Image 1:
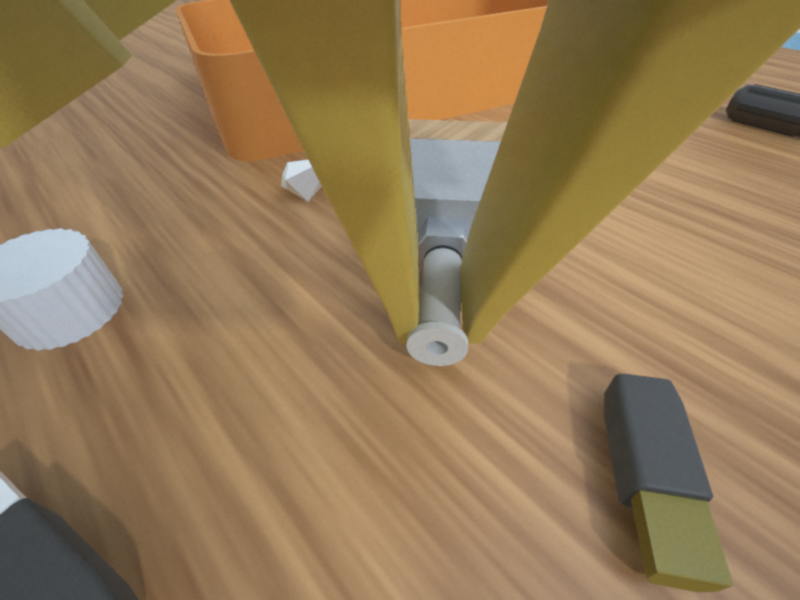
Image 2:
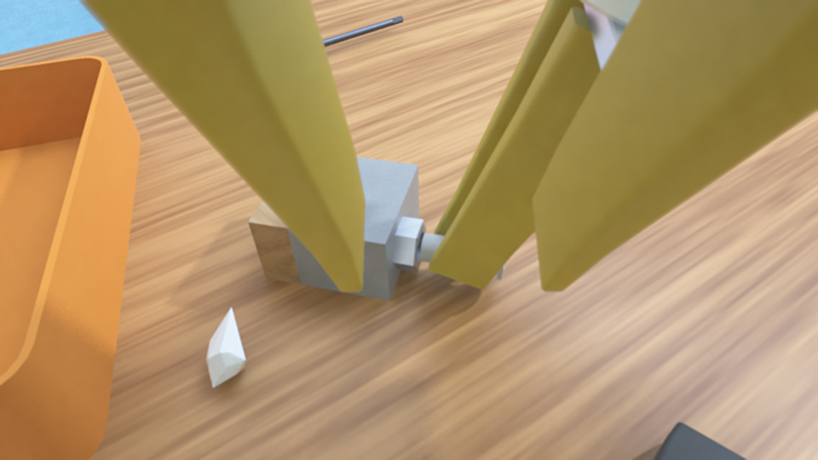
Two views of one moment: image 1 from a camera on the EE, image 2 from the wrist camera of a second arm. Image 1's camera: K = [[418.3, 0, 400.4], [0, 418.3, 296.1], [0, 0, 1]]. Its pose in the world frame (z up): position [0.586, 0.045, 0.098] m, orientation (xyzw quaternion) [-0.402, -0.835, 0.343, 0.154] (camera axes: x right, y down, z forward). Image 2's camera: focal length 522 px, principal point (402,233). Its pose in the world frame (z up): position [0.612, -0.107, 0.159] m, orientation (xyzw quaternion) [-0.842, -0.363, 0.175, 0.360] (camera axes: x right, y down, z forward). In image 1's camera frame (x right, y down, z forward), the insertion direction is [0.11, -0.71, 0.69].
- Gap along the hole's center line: 1 mm
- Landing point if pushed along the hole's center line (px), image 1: (443,260)
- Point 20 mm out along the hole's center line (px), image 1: (439,309)
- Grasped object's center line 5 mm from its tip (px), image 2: (436,249)
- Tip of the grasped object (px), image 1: (443,263)
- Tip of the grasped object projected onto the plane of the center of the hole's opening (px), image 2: (420,246)
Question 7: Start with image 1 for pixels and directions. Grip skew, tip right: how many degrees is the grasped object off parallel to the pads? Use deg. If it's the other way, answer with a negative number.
6
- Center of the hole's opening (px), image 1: (443,260)
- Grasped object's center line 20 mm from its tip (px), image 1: (439,312)
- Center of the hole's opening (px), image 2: (420,246)
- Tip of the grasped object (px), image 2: (423,247)
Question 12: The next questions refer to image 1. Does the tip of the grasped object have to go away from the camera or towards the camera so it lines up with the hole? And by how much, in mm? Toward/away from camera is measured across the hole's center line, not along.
0 mm
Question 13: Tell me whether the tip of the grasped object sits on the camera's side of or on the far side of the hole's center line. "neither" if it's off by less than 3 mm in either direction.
neither
